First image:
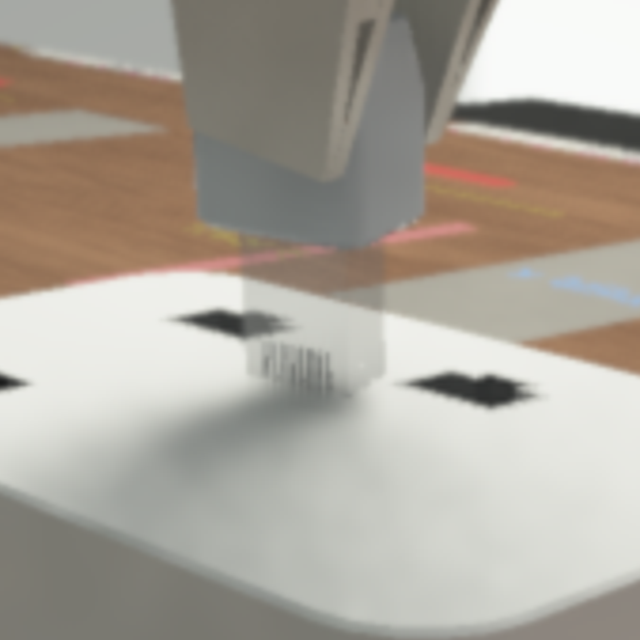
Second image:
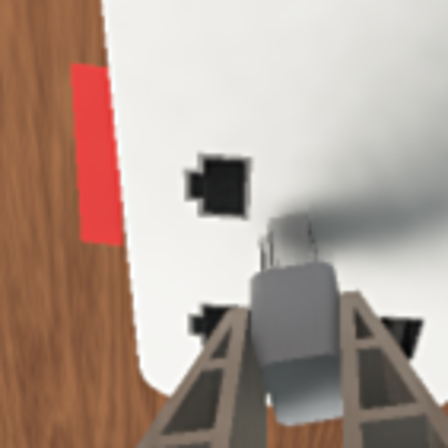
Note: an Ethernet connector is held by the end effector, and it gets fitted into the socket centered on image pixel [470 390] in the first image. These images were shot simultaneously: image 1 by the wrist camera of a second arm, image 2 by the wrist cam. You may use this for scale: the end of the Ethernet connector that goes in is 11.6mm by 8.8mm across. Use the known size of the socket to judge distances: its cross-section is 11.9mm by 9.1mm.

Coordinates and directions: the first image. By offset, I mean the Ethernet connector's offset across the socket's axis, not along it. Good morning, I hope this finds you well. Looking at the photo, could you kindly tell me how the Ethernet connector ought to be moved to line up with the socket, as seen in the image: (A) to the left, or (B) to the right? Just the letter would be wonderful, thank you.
B

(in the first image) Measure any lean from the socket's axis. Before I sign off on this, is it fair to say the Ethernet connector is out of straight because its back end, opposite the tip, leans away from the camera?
No

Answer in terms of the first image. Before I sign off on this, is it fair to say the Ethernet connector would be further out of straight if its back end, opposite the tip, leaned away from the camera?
No

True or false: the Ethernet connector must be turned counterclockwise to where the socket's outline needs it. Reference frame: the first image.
False

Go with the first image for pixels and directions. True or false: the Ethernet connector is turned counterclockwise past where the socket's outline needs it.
True

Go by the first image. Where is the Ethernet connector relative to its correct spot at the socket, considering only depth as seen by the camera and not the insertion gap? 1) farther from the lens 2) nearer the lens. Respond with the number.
2

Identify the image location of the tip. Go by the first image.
(316,376)

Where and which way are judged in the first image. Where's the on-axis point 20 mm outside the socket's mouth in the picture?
(477,178)

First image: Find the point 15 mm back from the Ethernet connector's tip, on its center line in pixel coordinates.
(311,220)

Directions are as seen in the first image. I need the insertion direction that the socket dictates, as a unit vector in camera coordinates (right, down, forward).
[-0.02, 0.90, 0.43]

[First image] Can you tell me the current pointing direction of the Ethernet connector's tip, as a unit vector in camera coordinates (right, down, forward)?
[0.00, 0.86, 0.51]

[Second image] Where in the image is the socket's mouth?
(224,187)

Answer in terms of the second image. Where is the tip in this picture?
(293,239)

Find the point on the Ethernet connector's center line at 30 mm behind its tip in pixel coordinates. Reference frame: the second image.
(305,376)

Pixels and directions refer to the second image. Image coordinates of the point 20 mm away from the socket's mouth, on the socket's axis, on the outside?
(214,278)

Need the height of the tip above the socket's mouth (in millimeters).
2 mm

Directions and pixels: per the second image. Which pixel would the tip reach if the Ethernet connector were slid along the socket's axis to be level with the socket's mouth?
(293,232)

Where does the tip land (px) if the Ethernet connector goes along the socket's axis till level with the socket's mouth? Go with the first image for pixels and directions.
(316,393)

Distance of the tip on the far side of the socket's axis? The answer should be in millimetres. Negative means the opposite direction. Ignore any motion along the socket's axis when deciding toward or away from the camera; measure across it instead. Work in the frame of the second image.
9

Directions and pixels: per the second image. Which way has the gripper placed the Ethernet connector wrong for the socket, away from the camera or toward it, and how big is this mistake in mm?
Away from the camera, 9 mm.

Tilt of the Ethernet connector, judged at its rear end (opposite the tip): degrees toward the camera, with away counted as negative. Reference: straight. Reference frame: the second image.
3°

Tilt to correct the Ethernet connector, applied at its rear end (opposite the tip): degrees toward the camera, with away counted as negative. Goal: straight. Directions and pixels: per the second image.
-3°
